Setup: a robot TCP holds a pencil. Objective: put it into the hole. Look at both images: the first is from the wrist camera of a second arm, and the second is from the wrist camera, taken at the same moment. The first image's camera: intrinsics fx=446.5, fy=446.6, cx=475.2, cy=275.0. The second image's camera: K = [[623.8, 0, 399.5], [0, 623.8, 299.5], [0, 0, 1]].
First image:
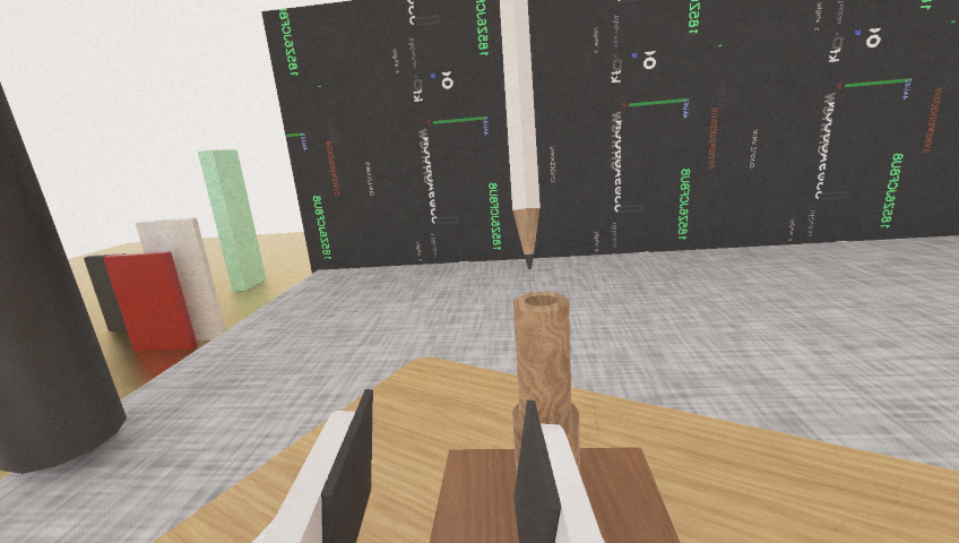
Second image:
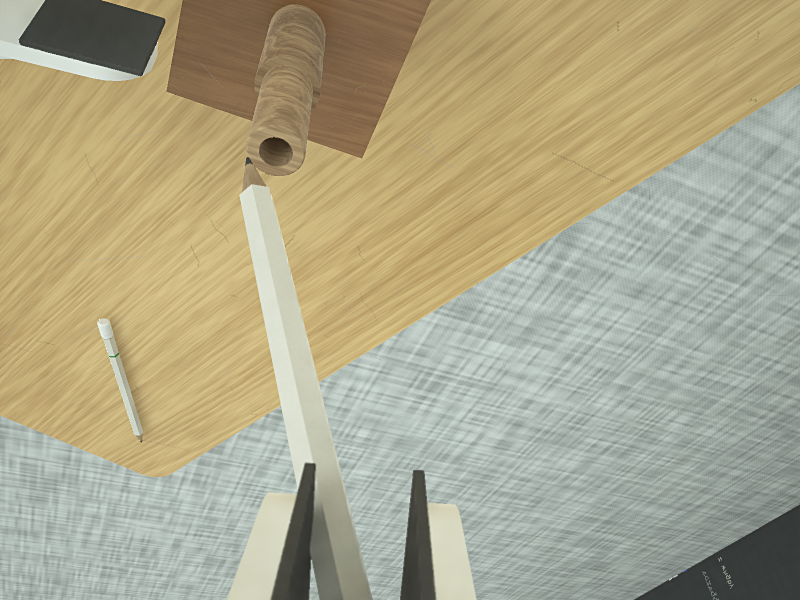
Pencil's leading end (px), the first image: (529, 269)
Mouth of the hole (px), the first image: (540, 300)
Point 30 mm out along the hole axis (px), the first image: (535, 179)
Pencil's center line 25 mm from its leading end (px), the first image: (523, 160)
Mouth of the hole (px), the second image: (275, 152)
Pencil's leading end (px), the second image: (247, 158)
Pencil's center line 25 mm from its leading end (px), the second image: (264, 233)
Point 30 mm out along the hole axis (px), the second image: (261, 229)
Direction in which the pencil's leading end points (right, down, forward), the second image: [-0.28, -0.73, 0.62]
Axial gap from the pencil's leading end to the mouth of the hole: 10.1 mm
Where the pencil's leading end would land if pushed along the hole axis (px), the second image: (253, 135)
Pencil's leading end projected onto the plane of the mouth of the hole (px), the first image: (531, 309)

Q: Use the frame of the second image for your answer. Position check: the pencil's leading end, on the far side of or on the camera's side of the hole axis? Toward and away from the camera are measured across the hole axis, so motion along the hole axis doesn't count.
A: Camera's side

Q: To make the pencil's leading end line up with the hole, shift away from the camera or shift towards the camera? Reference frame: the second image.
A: Away

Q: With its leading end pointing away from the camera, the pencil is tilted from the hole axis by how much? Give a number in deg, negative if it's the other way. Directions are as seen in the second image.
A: -0.6

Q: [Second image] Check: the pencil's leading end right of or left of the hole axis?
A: Left

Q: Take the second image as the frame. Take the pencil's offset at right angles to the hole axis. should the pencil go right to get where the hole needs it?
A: yes

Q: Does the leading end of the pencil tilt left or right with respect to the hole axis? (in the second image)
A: Left

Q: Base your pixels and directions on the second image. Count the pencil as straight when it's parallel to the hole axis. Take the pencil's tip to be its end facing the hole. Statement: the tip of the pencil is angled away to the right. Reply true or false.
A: false

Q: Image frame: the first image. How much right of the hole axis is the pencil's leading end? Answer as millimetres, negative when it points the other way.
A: -2.3

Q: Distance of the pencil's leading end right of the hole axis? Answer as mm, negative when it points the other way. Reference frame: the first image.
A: -2.3
